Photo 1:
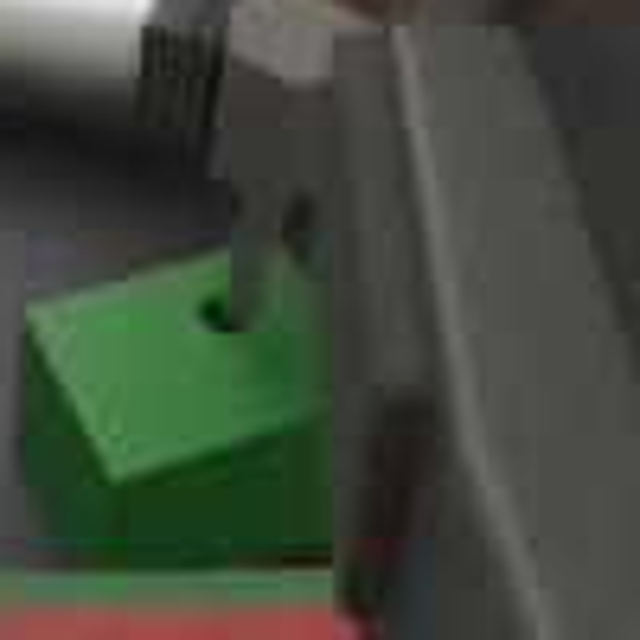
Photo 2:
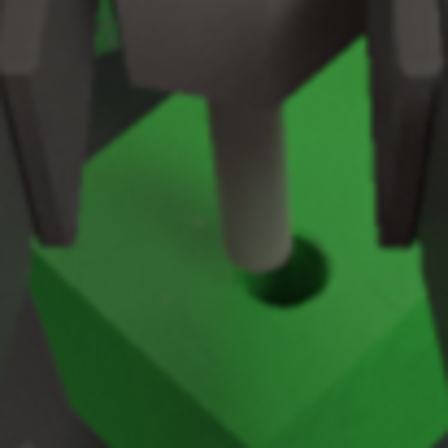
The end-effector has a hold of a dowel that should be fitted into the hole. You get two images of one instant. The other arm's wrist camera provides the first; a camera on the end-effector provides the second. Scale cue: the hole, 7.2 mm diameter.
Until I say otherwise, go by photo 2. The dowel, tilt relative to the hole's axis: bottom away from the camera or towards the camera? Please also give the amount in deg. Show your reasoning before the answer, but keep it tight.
Bottom at [257, 244]
20 mm back along its center line: [244, 94]
If it were straight, that would be at [244, 94]
The difference has a component of 0.0 px towards the camera
At about 11.29 px/mm, that's 0.0 / 11.29 = 0.0 mm
Its back end leans asin(0.0 / 20) = 0° that way
Final answer: 0°
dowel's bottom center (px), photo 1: [241, 307]
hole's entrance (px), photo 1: [226, 312]
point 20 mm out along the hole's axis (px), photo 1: [246, 214]
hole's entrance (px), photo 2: [283, 267]
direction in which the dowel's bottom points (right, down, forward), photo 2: [0.04, 0.73, 0.68]
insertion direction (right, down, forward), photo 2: [0.04, 0.73, 0.68]
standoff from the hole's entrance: 2.8 mm
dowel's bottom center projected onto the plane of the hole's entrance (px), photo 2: [259, 262]
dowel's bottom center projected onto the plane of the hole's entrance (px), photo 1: [238, 320]
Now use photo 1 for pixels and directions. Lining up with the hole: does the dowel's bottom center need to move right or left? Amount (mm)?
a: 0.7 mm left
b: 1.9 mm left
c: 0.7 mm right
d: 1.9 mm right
b
